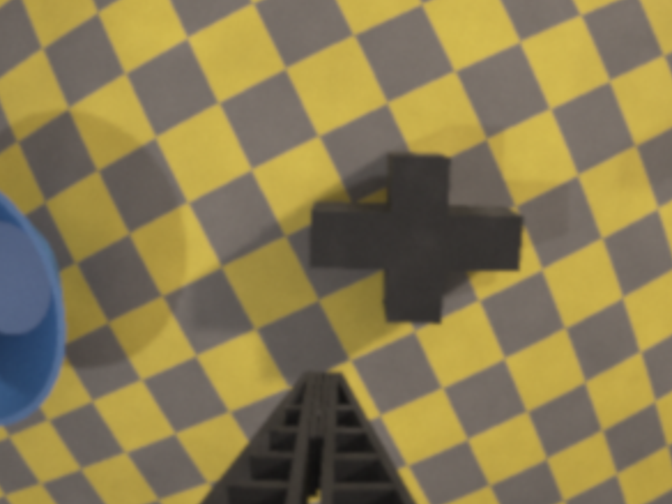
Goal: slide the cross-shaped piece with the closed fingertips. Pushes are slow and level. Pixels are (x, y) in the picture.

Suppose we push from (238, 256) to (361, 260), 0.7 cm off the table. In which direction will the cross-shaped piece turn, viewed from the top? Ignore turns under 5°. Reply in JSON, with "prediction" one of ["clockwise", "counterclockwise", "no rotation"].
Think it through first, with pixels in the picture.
In the picture, it goes mostly right.
The center of mass is at (414, 235).
The push's line passes below the center of mass.
Pushing right, below the center of mass, turns it counterclockwise.
Answer: {"prediction": "counterclockwise"}
